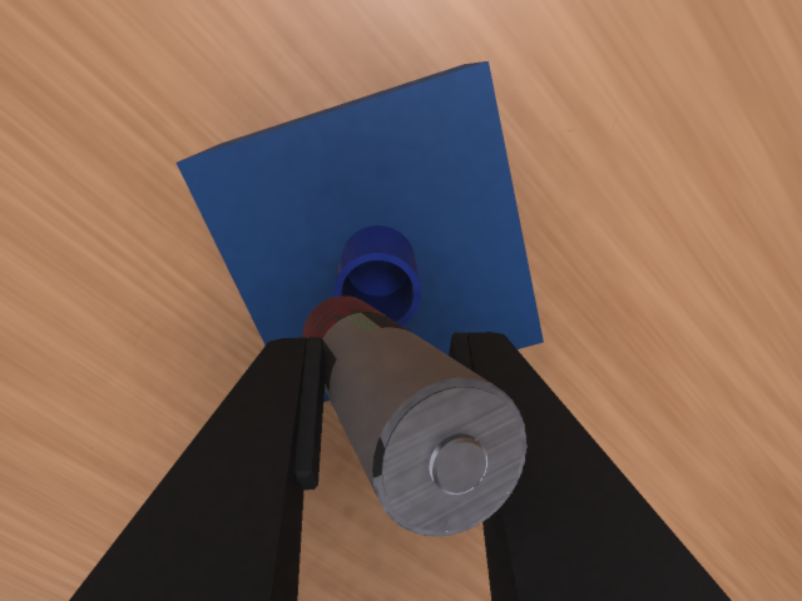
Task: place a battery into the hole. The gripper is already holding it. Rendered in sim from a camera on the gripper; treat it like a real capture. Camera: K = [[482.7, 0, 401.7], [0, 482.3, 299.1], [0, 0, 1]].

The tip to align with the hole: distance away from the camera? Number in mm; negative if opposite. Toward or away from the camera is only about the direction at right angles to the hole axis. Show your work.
Tip at (342, 334), hole at (377, 294)
Gap along the axis ≈ 14.3 mm
Pushed straight in, it lands at (347, 301)
Its miss has a component of 9.3 px away from the camera
Scale that way ≈ 4.35 px/mm
Offset = 9.3 / 4.35 = 2.1 mm
=> -2.1

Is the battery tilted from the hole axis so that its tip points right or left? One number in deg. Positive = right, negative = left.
-14

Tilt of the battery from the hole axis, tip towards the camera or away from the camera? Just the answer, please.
away

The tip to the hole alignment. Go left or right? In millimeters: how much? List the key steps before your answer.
Tip at (342, 334), hole at (377, 294)
Gap along the axis ≈ 14.3 mm
Pushed straight in, it lands at (347, 301)
Its miss has a component of 30.0 px left
Scale that way ≈ 4.82 px/mm
Offset = 30.0 / 4.82 = 6.2 mm
=> 6.2 mm right
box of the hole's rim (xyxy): [341, 260, 413, 325]
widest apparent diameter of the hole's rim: 72 px
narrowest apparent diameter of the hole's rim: 65 px
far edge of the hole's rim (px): (374, 325)
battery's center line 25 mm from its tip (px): (378, 374)
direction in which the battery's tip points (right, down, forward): [-0.31, -0.15, 0.94]
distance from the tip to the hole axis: 6.6 mm
